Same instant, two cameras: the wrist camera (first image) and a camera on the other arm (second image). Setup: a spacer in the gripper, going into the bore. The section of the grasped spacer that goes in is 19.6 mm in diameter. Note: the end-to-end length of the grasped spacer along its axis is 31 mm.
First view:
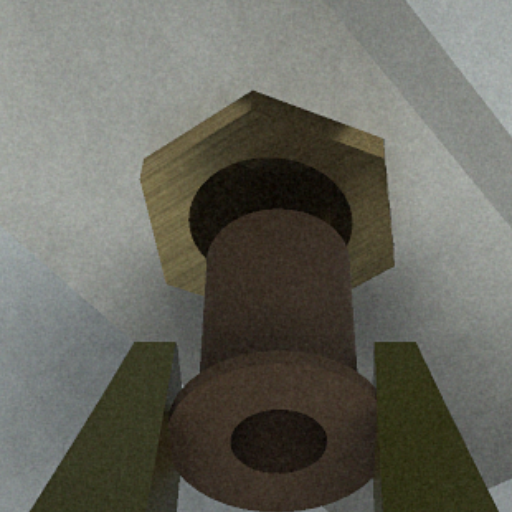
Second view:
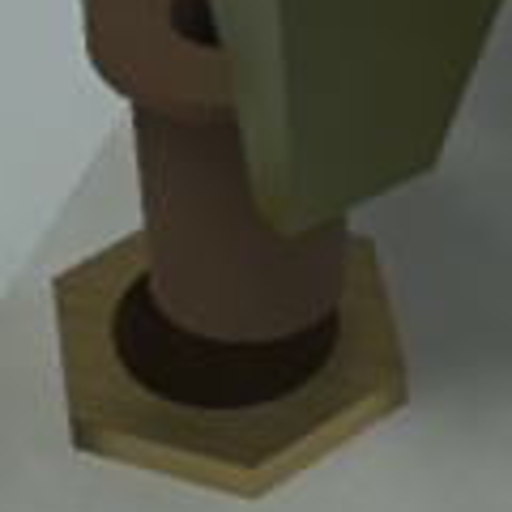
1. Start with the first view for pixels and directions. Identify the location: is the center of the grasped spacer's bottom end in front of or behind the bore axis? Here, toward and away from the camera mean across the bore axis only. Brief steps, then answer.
The first view: tip at [278, 264], bore at [270, 223]
The second view: tip at [248, 271], bore at [224, 324]
Let g be the gap along the axis, d the offset away from the first view's camera, and s the offset to the right in the first view
s ≈ 1.3 mm
In the first view it looks 5.5 mm out along the axis: 0.63 g + 0.78 d = 5.5
In the second view it looks 2.7 mm across the axis (right is positive): 0.9 d - 0.43 s = 2.7
Solving: g = 4.2 mm, d = 3.6 mm
=> behind
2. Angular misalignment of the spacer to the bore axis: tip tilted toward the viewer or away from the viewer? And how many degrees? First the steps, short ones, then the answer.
Tip at [278, 264]
30 mm back along its center line: [278, 433]
If it were straight, that would be at [270, 431]
The difference has a component of 1.7 px away from the viewer
At about 5.7 px/mm, that's 1.7 / 5.7 = 0.3 mm
Its tail end leans asin(0.3 / 30) = 1° that way, so its tip points toward the viewer
=> toward, 1°
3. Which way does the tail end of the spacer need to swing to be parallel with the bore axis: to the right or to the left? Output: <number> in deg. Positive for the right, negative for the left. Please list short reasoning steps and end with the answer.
Tip at [278, 264]
30 mm back along its center line: [278, 433]
If it were straight, that would be at [270, 431]
The difference has a component of 8.8 px to the right
At about 8.47 px/mm, that's 8.8 / 8.47 = 1.0 mm
Its tail end leans asin(1.0 / 30) = 2° that way, so its tip points to the left
=> -2
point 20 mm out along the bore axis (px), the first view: [264, 324]
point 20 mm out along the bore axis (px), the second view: [215, 174]
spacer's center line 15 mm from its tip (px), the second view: [241, 153]
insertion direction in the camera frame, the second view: [0.06, 0.67, 0.74]
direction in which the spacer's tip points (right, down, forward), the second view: [0.07, 0.69, 0.72]
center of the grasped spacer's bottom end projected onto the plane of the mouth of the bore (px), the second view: [250, 302]
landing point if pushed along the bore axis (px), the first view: [279, 244]
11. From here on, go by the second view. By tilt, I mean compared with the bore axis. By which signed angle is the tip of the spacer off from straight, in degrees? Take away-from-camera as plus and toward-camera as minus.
-2°
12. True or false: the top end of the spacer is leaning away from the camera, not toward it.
True
